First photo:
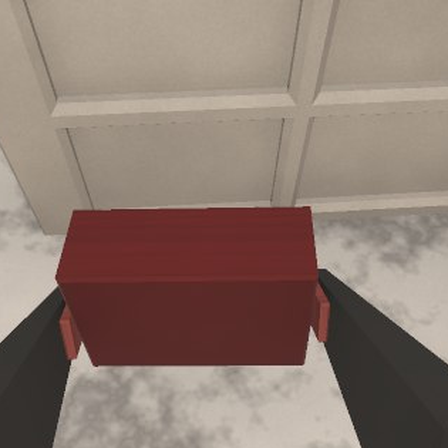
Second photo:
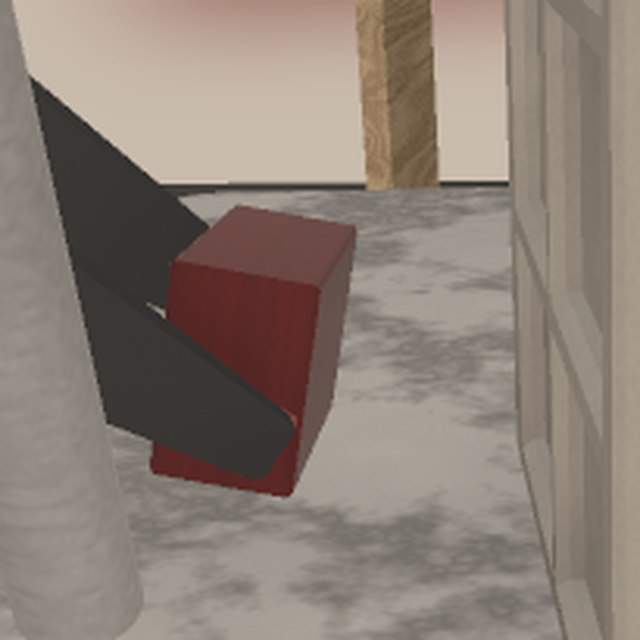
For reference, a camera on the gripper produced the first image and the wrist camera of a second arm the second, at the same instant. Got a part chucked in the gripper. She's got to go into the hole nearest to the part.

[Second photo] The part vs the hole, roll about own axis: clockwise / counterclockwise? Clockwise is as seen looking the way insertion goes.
Counterclockwise
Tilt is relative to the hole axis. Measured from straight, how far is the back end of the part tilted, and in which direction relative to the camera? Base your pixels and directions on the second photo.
2°, away from the camera
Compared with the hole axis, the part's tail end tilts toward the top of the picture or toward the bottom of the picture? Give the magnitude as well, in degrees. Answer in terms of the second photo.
Up, 13°
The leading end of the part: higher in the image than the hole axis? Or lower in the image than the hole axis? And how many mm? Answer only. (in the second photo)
Higher, 7.8 mm
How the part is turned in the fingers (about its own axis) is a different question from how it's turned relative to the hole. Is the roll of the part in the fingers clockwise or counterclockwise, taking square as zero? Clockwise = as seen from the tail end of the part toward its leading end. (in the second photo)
Counterclockwise
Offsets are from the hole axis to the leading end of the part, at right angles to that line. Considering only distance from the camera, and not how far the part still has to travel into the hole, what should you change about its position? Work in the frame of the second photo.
Move it farther from the camera
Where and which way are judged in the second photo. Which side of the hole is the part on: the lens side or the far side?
the lens side
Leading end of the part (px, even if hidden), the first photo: (196, 257)
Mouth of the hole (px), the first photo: (180, 177)
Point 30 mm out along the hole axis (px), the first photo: (186, 268)
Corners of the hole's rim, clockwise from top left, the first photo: (65, 134), (285, 124), (271, 211), (94, 220)
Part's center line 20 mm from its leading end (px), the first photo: (192, 323)
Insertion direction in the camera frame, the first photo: [-0.08, -0.91, 0.40]
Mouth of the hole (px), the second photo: (533, 392)
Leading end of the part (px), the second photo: (327, 353)
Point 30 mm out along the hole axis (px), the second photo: (348, 402)
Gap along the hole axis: 32.6 mm
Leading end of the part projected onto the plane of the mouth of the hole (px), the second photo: (533, 342)
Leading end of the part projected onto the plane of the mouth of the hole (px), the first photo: (189, 153)
